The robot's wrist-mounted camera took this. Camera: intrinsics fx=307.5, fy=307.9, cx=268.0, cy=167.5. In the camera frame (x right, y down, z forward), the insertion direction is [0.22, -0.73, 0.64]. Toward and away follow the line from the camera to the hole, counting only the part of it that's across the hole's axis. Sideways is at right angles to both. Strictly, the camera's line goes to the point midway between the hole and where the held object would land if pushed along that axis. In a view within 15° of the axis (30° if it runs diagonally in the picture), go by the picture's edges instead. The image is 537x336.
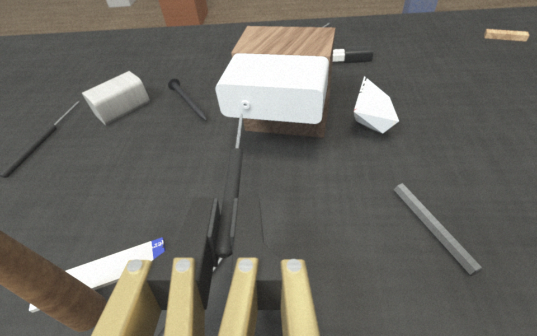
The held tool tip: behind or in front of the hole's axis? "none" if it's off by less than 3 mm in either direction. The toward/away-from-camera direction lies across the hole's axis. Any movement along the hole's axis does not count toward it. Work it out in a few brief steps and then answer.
Leading end at (241, 113), hole at (245, 105)
Gap along the axis ≈ 8.3 mm
Pushed straight in, it lands at (245, 105)
Its miss has a component of 0.1 px toward the viewer
Scale that way ≈ 1.19 px/mm
Offset = 0.1 / 1.19 = 0.1 mm
So: none
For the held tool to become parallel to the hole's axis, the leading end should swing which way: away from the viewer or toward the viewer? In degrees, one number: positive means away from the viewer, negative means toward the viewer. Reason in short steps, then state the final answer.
Leading end at (241, 113)
50 mm back along its center line: (235, 164)
If it were straight, that would be at (215, 172)
The difference has a component of 12.6 px toward the viewer
At about 1.19 px/mm, that's 12.6 / 1.19 = 10.6 mm
Its back end leans asin(10.6 / 50) = 12° that way, so its leading end points away from the viewer
So: -12
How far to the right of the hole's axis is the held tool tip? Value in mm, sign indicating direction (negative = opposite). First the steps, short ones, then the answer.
Leading end at (241, 113), hole at (245, 105)
Gap along the axis ≈ 8.3 mm
Pushed straight in, it lands at (245, 105)
Its miss has a component of 0.1 px to the left
Scale that way ≈ 1.57 px/mm
Offset = 0.1 / 1.57 = 0.1 mm
So: -0.1
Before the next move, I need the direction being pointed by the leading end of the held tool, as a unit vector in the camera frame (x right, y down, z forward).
[0.00, -0.65, 0.76]
